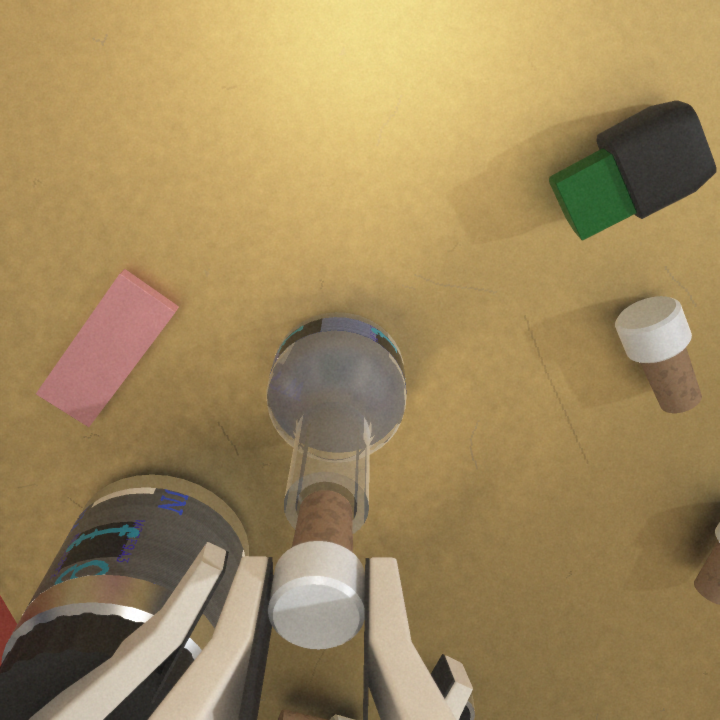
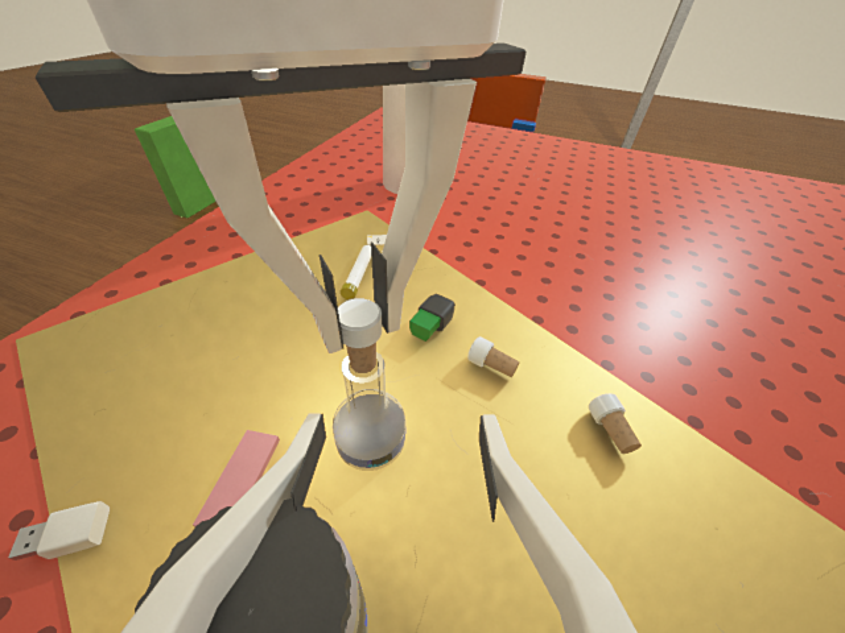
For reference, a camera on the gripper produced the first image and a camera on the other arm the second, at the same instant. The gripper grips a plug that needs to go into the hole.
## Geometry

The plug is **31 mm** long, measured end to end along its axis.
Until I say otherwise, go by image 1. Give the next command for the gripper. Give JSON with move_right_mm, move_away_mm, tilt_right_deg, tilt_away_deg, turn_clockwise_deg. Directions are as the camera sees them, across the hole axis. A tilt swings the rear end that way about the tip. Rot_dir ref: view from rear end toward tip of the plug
{"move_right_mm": 0.0, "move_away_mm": 0.0, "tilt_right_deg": 0, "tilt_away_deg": 0, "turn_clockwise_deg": 0}
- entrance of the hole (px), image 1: x=326, y=507
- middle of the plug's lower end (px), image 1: x=325, y=512
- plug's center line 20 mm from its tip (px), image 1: x=320, y=574
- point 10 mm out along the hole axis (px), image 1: x=323, y=536
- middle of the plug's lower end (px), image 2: x=363, y=362
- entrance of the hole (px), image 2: x=363, y=365
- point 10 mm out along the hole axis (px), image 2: x=362, y=350
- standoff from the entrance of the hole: 1.7 mm
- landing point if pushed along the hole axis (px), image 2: x=363, y=365
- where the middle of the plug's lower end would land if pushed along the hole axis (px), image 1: x=326, y=507
